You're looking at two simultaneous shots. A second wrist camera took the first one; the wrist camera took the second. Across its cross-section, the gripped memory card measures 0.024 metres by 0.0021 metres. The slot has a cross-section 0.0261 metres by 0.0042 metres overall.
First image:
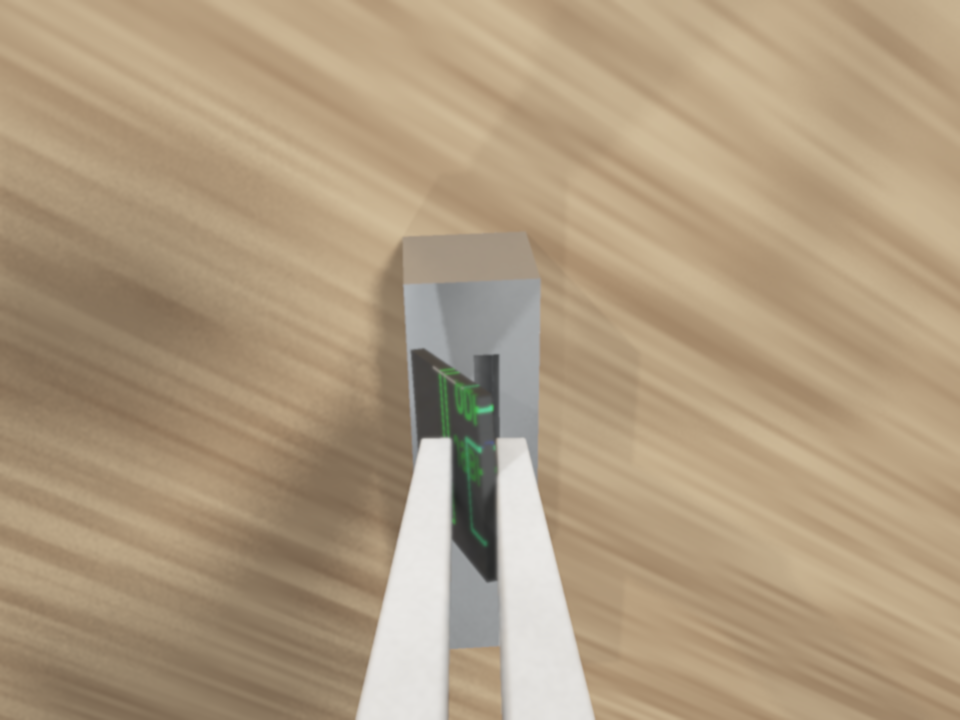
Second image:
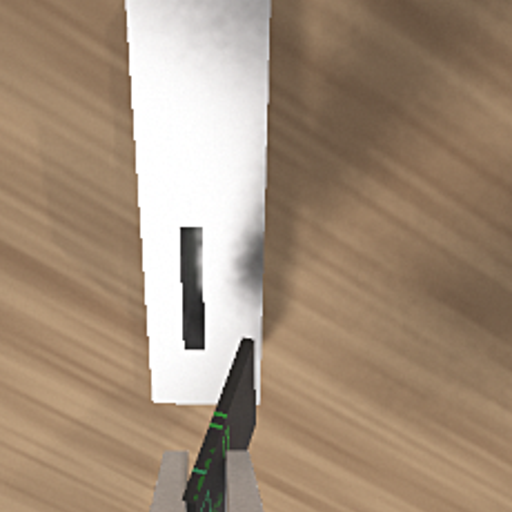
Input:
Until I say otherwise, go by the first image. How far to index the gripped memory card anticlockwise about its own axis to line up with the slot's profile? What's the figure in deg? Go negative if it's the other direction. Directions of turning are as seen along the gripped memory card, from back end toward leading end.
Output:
0.6

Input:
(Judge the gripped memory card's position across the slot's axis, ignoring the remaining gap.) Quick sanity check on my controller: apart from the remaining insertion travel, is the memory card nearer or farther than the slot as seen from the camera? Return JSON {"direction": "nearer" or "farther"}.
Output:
{"direction": "nearer"}

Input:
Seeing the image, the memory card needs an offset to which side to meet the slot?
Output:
The right

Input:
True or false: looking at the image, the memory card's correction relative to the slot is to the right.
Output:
True

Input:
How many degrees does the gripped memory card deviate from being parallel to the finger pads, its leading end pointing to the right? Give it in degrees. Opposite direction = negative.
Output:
-17.6

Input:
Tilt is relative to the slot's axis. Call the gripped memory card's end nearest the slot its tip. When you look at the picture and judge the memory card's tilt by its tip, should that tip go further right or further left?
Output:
The tip should go further right.

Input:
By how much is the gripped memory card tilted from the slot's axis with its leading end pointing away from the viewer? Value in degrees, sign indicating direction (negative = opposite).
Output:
15.3

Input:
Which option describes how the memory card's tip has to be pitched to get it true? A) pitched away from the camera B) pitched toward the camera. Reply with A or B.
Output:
B

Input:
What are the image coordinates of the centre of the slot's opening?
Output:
(487, 422)

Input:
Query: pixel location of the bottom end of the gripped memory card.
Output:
(422, 426)

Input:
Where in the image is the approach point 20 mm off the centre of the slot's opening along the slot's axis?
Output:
(497, 491)

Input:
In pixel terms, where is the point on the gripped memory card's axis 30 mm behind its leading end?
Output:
(484, 485)

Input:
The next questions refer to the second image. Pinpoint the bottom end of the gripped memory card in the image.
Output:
(249, 382)

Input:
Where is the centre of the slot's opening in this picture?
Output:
(192, 291)

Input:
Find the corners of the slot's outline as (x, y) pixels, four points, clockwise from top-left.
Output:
(178, 226), (202, 226), (205, 350), (183, 350)

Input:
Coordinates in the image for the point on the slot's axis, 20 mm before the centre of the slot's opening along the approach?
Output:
(183, 352)

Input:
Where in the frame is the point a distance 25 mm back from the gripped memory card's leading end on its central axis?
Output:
(207, 502)

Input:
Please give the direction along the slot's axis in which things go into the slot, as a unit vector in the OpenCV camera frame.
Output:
[0.06, -0.59, 0.80]

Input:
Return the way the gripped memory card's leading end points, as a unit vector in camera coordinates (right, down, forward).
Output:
[0.29, -0.77, 0.57]

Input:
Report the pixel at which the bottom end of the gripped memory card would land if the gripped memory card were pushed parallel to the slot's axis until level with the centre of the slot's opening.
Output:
(251, 335)

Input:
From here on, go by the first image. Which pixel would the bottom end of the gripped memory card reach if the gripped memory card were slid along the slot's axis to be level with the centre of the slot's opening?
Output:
(420, 377)

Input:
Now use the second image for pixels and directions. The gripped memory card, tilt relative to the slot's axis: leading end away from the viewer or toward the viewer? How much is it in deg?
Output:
Toward, 17.3°
